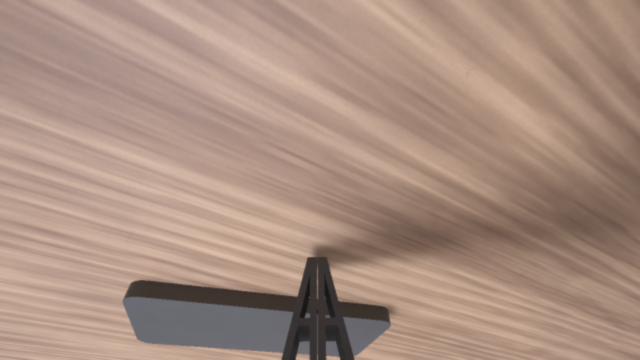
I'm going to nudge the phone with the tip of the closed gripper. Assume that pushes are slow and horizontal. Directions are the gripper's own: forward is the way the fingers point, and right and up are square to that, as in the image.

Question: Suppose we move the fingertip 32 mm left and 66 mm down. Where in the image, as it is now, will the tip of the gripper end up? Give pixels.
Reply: [263, 324]

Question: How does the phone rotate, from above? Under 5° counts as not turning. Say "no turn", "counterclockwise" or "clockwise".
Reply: no turn

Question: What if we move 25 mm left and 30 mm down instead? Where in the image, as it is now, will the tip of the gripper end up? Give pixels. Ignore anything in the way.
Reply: [268, 297]

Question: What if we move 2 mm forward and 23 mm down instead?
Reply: [317, 287]
